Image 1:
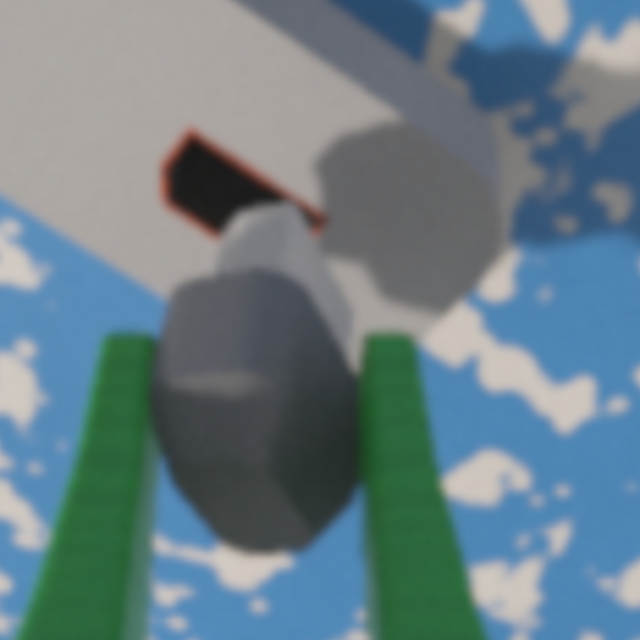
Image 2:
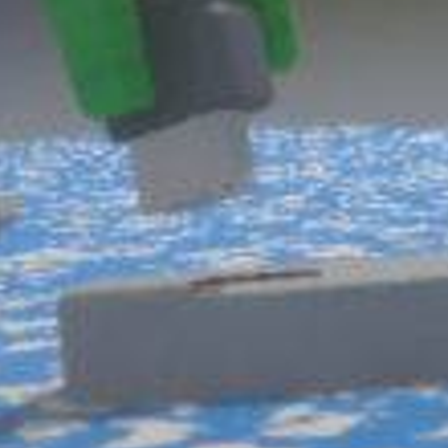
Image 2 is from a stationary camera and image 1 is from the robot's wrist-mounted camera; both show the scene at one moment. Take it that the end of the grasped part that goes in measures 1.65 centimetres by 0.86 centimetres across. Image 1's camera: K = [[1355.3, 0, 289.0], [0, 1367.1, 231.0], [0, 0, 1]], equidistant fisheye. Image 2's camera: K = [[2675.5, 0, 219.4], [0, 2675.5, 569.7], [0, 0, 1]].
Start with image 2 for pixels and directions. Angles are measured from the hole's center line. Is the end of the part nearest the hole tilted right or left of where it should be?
right
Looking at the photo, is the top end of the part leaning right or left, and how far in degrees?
Left, 6.9°
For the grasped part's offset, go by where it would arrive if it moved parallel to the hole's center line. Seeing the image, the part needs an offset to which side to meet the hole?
The right
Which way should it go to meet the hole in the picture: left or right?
Right
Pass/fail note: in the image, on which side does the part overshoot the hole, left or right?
Left
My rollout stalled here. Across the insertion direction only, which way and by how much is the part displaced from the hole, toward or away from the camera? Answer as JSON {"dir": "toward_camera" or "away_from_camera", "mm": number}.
{"dir": "toward_camera", "mm": 4.3}
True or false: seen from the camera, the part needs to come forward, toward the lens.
False
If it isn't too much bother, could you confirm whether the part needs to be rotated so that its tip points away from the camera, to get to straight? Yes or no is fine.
Yes
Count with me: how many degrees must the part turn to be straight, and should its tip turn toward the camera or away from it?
11.7 degrees, away from the camera.
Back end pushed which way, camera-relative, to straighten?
Toward the camera.
